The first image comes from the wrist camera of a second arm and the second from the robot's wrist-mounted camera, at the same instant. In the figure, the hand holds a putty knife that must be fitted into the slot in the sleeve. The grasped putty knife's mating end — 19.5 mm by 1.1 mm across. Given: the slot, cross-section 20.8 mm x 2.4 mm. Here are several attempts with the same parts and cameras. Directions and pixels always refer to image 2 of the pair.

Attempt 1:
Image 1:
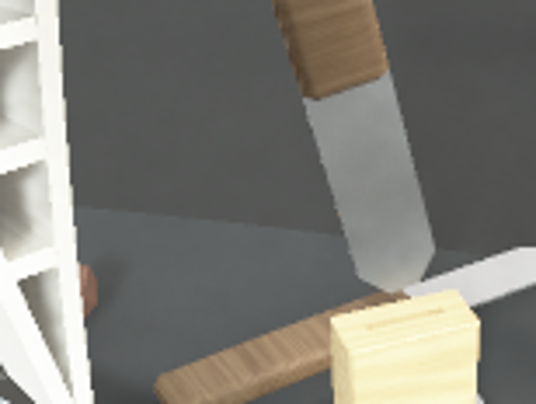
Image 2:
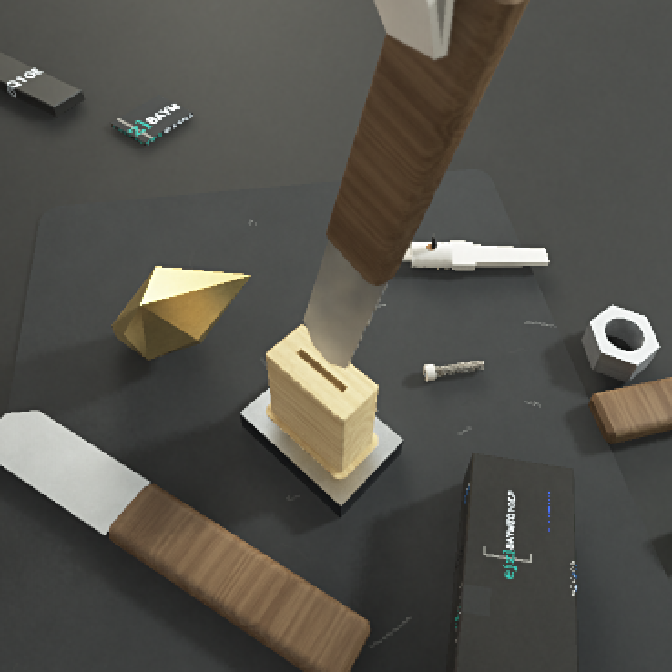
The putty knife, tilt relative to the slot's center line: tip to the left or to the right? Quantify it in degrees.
9 degrees left
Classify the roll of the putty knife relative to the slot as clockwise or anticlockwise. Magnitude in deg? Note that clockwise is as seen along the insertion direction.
4 degrees clockwise
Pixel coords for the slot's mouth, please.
(321, 370)
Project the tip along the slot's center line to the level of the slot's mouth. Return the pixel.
(321, 370)
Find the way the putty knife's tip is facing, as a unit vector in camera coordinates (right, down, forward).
[-0.30, 0.55, 0.78]

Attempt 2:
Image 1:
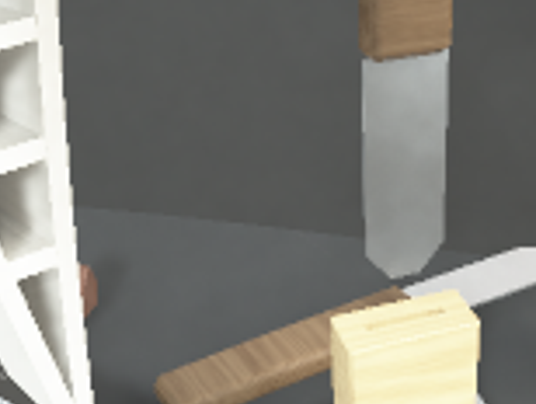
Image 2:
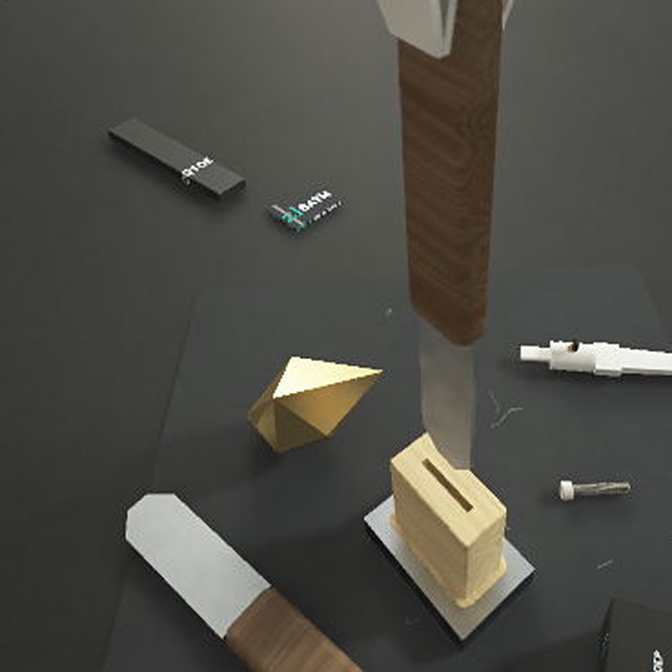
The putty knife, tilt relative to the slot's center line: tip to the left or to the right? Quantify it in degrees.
0 degrees
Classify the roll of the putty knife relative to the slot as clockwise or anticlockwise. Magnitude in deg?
0 degrees
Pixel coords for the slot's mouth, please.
(446, 484)
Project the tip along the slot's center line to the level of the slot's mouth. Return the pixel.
(446, 484)
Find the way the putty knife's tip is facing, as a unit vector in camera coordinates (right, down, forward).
[0.00, 0.76, 0.65]

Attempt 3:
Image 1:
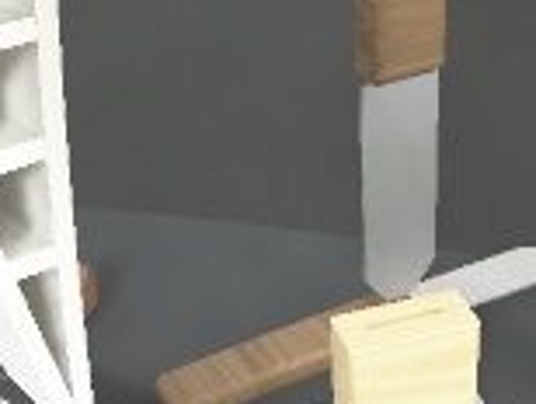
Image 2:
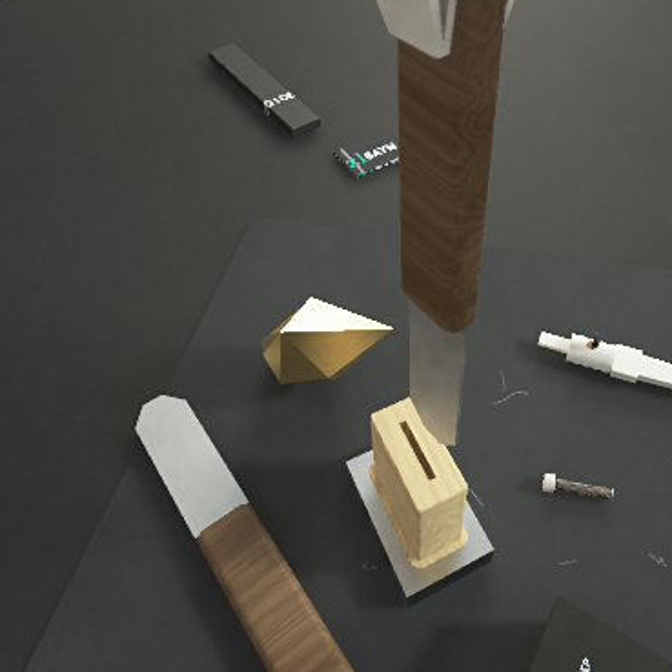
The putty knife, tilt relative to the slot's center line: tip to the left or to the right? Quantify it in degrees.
0 degrees
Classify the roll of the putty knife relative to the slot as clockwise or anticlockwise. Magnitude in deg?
13 degrees anticlockwise
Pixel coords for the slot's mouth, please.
(417, 449)
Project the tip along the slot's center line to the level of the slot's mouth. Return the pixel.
(432, 451)
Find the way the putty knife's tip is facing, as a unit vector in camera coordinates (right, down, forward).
[-0.03, 0.72, 0.69]

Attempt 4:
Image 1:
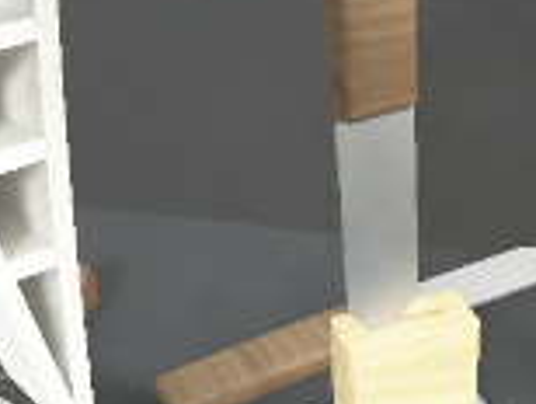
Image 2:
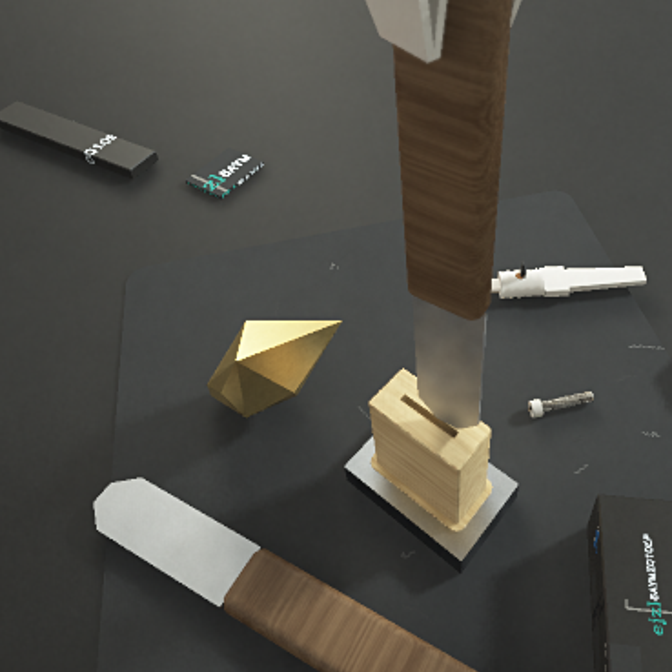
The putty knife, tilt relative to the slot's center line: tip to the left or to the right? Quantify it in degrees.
0 degrees
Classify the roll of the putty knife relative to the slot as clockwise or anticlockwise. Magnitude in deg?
9 degrees anticlockwise
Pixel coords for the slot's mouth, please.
(428, 415)
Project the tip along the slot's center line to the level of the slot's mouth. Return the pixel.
(448, 423)
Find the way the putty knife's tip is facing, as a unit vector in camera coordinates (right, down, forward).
[0.00, 0.70, 0.71]

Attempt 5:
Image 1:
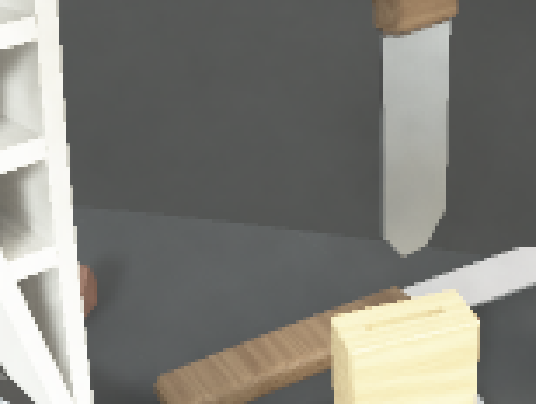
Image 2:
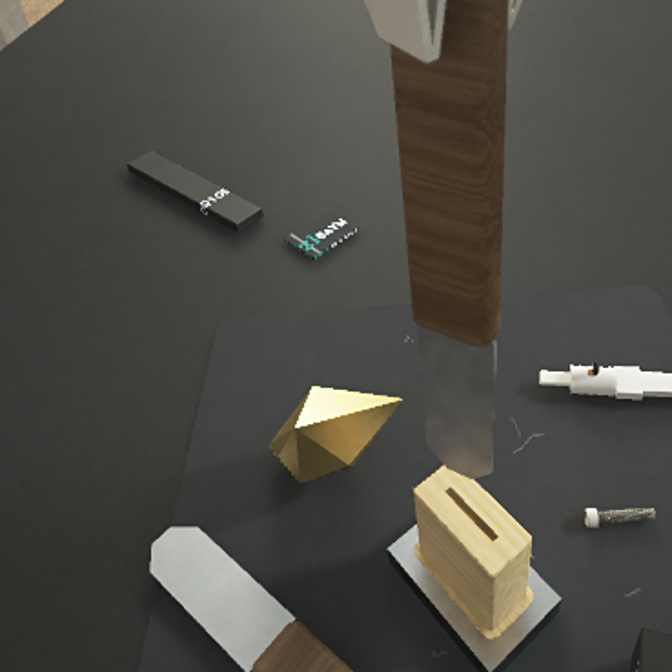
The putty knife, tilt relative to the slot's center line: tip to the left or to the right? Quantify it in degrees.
0 degrees
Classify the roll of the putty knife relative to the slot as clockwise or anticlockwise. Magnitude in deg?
21 degrees anticlockwise
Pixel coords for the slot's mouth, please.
(471, 513)
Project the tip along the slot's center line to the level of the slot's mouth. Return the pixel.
(461, 509)
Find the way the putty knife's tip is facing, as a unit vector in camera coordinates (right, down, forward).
[0.03, 0.78, 0.62]
